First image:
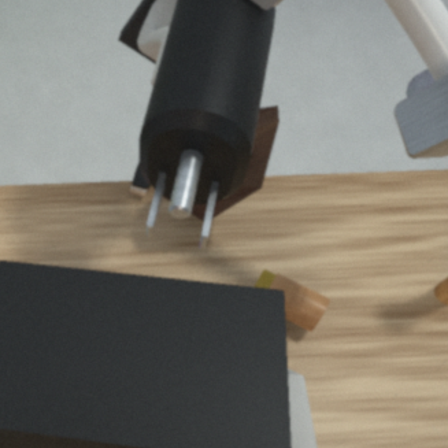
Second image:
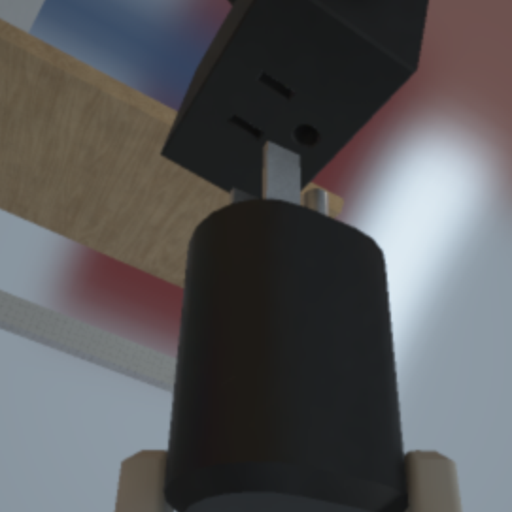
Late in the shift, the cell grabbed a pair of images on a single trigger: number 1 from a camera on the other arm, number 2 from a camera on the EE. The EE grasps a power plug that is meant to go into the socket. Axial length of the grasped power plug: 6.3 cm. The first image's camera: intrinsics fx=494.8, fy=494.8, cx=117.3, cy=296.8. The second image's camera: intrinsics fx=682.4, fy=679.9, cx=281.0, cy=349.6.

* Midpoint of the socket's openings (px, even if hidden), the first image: [139, 310]
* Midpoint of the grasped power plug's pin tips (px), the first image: [177, 227]
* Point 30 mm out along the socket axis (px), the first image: [153, 201]
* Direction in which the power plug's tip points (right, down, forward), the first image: [-0.23, 0.91, -0.35]
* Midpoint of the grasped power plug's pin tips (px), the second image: [288, 183]
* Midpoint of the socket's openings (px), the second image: [281, 121]
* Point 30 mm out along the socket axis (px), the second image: [247, 232]
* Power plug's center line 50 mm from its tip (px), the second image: [288, 435]
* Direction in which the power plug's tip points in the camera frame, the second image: [0.01, -0.85, 0.52]
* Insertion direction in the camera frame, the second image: [0.21, -0.84, 0.50]
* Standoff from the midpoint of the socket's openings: 20.5 mm
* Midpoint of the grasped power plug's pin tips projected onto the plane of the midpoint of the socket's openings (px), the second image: [309, 109]
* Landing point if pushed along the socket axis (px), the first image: [170, 306]
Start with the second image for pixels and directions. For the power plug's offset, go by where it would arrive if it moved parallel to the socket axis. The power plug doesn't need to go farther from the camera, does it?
Yes, it does.
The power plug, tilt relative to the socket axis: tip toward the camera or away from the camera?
Away
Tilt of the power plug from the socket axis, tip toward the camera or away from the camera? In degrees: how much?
Away, 3 degrees
